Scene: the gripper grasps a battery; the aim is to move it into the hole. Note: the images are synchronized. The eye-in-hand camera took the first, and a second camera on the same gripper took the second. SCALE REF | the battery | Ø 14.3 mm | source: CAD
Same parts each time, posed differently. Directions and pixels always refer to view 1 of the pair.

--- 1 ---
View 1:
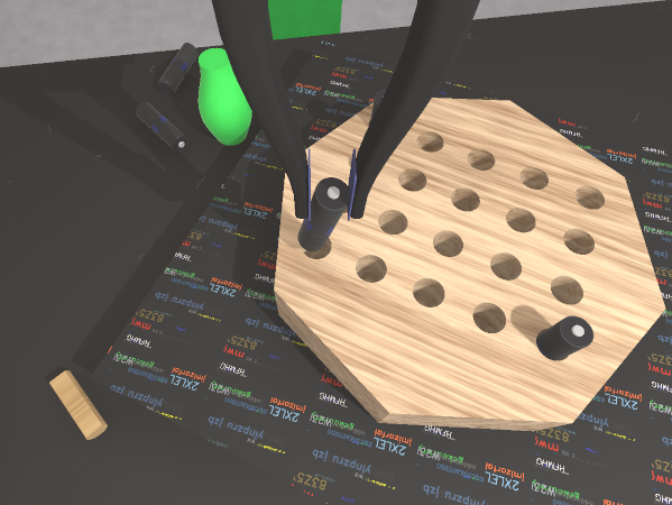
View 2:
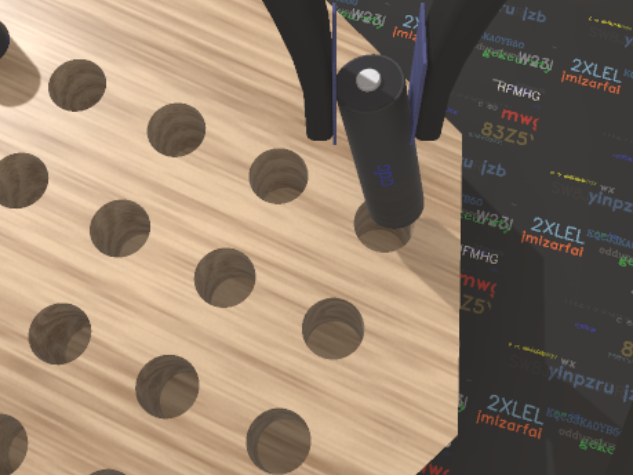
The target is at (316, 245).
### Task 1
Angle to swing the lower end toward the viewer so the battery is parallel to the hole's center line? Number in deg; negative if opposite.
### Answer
10
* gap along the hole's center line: 10.5 mm

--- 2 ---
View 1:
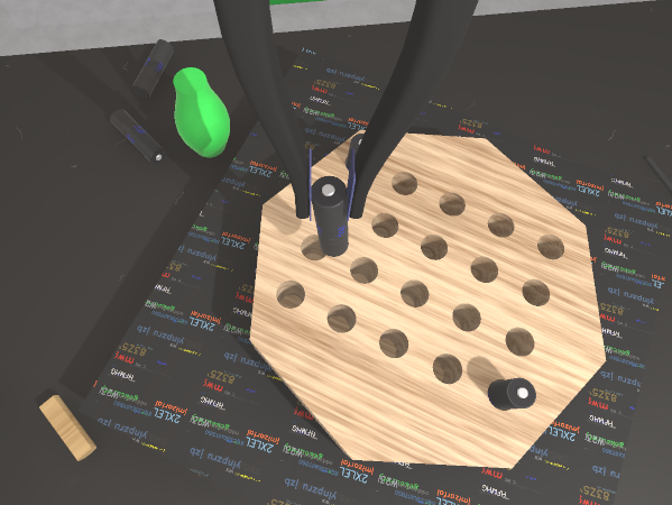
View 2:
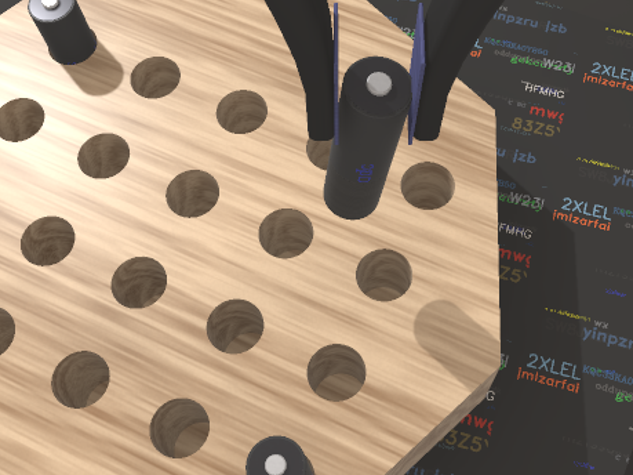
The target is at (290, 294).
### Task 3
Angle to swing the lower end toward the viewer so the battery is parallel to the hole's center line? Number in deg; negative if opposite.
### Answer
-1
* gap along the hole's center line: 29.9 mm

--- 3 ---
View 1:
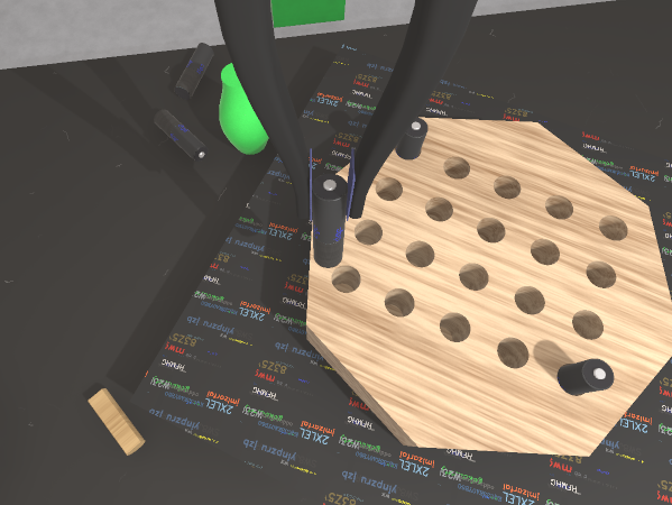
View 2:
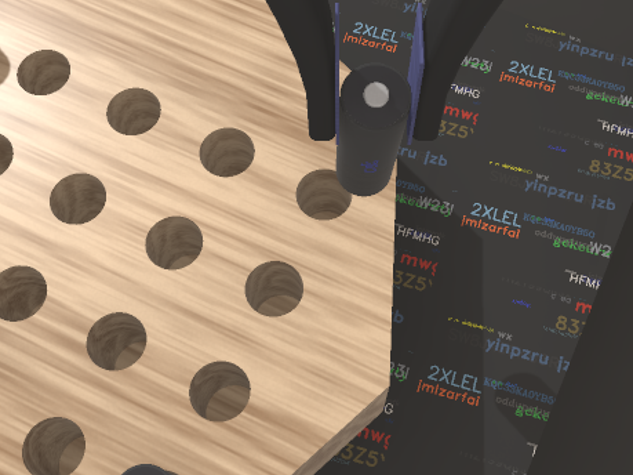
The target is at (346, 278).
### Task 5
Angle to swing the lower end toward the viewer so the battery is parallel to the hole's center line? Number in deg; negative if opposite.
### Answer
-10
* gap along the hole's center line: 22.7 mm

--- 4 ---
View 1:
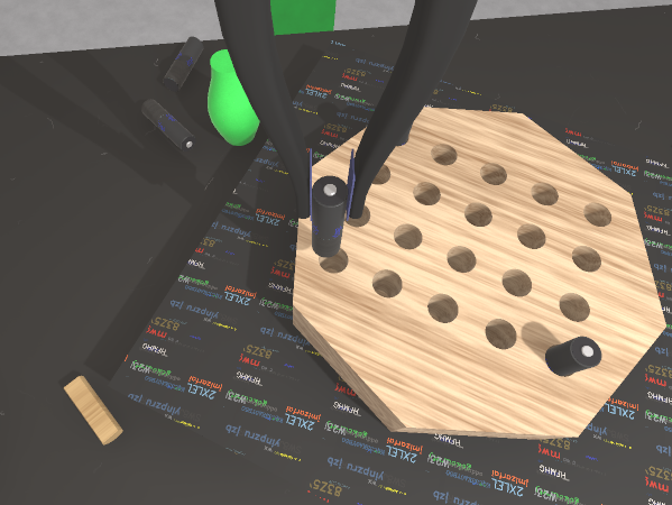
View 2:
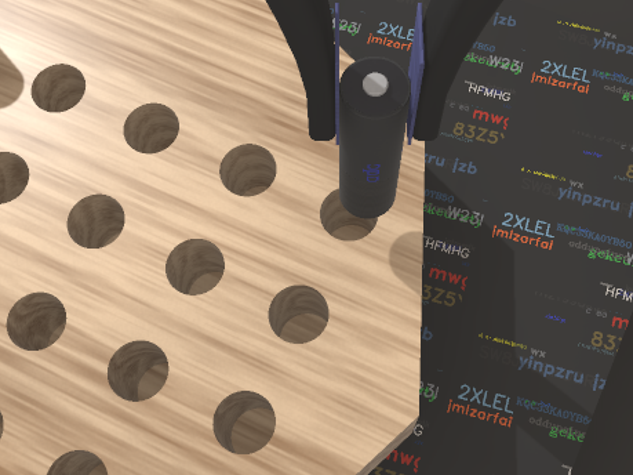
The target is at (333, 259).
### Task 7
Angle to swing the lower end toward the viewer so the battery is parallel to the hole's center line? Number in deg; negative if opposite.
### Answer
2
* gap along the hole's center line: 15.8 mm

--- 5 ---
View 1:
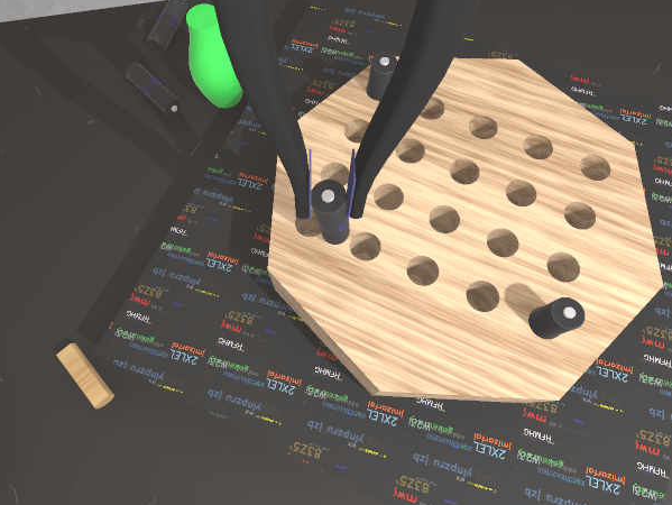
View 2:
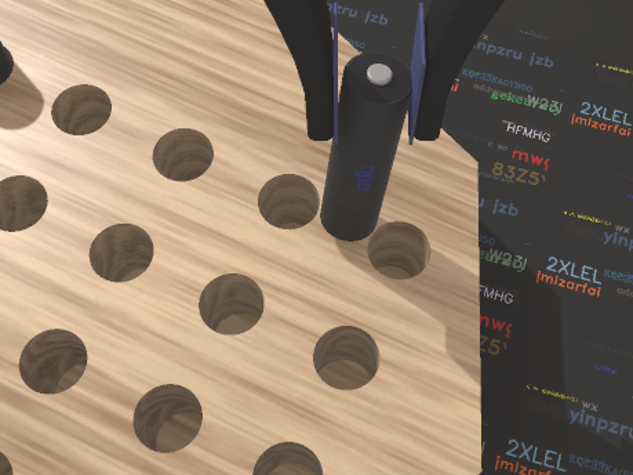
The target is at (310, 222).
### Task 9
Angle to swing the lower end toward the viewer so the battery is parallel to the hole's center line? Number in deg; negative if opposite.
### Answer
9
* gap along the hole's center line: 4.3 mm

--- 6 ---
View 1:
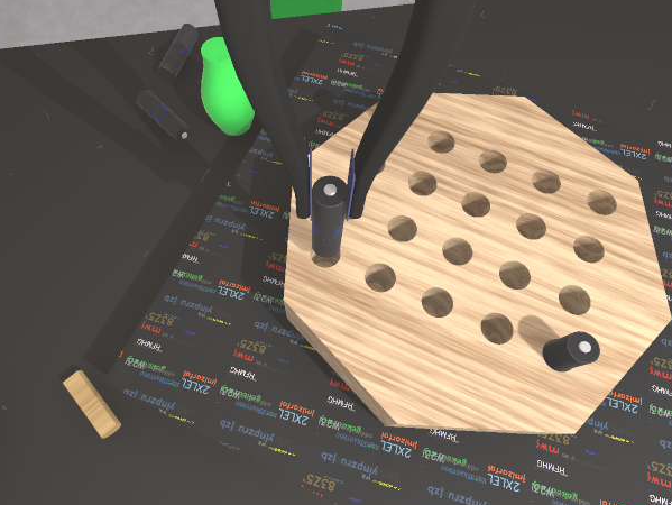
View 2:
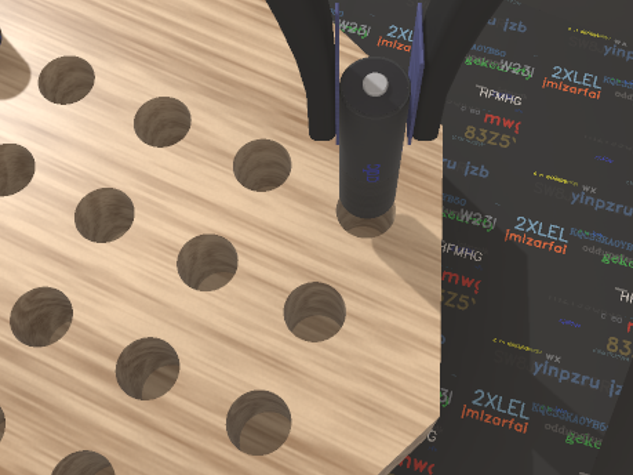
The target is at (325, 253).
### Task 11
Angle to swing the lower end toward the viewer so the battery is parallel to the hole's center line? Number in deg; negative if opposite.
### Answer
0
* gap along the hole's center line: 10.8 mm
